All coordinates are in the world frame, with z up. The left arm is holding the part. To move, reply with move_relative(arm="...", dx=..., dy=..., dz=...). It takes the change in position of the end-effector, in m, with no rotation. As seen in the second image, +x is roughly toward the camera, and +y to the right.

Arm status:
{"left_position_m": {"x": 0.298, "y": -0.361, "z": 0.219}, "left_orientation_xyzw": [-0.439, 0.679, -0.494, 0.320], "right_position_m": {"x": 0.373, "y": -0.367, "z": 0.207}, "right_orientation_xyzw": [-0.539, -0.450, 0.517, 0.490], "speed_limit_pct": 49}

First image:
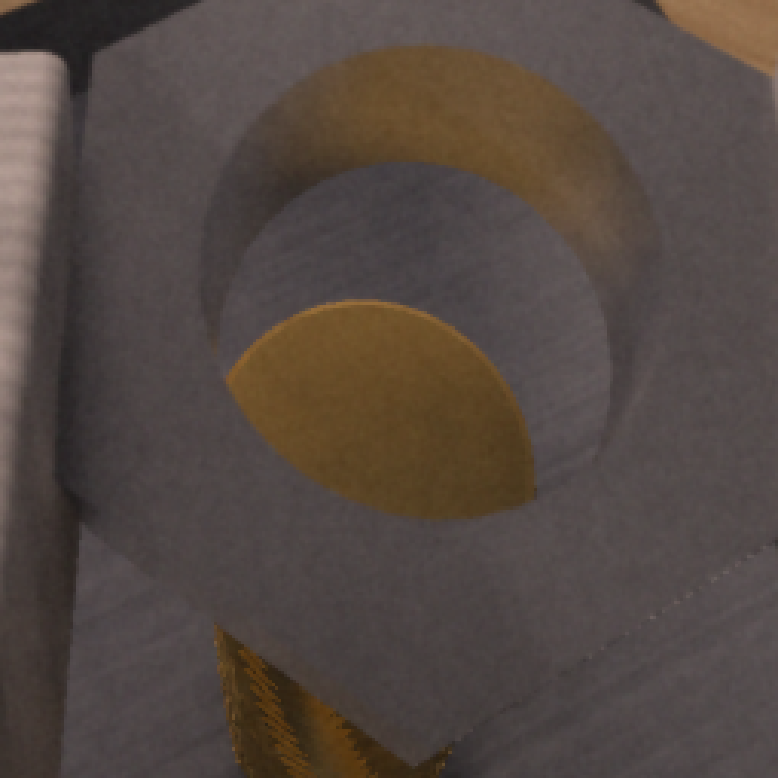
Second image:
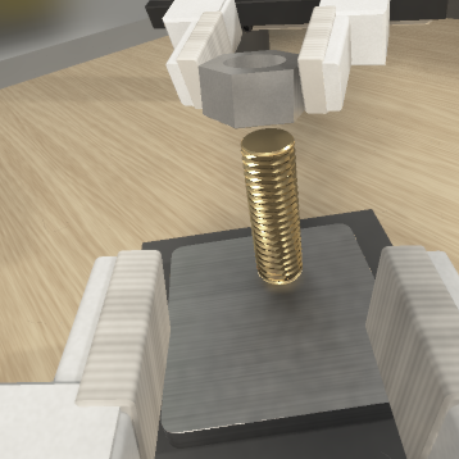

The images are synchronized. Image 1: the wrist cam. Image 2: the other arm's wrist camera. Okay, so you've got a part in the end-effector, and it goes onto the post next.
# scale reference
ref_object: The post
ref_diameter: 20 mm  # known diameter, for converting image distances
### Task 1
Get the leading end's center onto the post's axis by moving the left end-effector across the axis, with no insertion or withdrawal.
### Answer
move_relative(arm="left", dx=-0.001, dy=0.003, dz=0.000)

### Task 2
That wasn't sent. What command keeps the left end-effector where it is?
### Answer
move_relative(arm="left", dx=0.000, dy=0.000, dz=0.000)
